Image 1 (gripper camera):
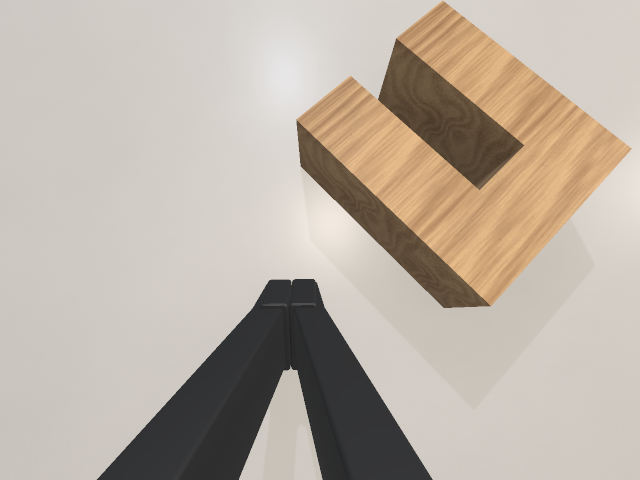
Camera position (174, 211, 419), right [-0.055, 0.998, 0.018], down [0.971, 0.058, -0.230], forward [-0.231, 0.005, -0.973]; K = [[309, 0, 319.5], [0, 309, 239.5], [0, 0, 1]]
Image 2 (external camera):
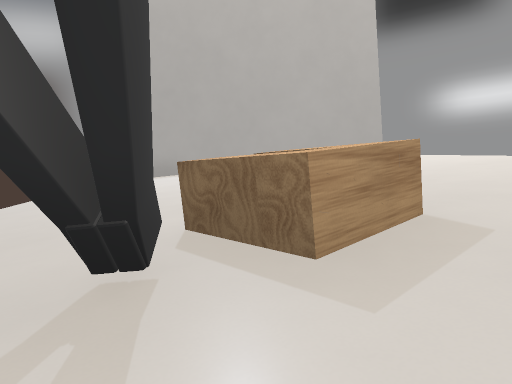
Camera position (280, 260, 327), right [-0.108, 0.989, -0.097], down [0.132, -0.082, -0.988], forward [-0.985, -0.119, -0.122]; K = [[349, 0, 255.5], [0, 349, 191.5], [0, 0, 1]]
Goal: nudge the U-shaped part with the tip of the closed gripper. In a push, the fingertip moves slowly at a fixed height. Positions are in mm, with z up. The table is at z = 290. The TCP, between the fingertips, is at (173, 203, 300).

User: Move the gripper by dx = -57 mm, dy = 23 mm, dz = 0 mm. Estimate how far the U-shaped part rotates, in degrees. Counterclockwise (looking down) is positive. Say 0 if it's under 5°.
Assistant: -20

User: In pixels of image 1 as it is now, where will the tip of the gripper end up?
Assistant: (358, 173)

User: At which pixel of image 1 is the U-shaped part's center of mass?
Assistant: (450, 165)

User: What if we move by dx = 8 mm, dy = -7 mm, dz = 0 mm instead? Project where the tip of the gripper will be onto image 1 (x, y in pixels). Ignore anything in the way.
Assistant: (273, 330)
